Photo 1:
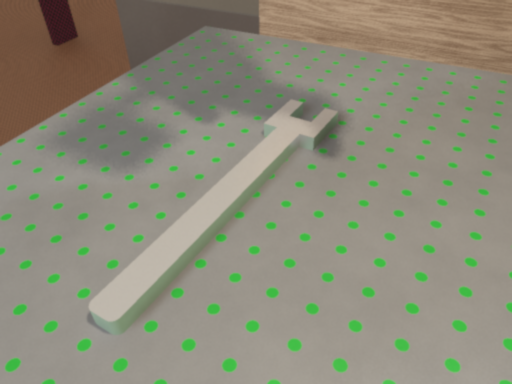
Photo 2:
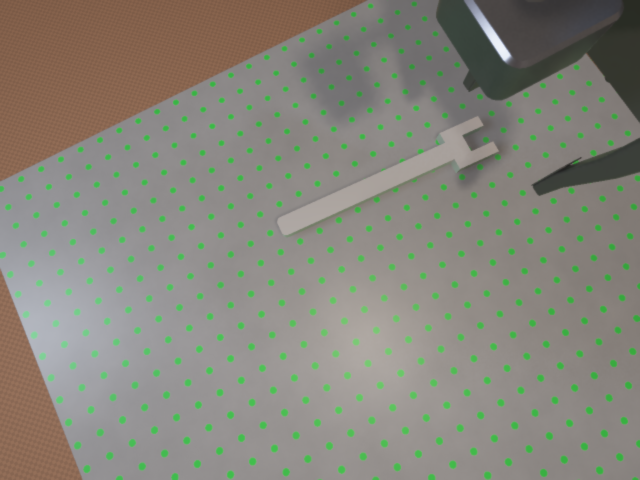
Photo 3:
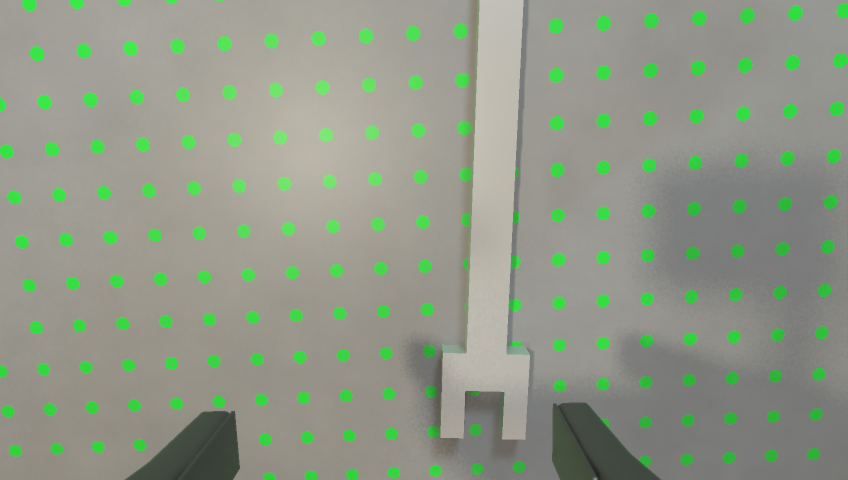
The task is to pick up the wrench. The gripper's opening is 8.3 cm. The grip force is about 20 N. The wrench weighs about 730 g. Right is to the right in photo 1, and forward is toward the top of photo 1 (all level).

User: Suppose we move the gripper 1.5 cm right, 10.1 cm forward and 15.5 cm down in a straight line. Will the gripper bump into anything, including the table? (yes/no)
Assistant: no
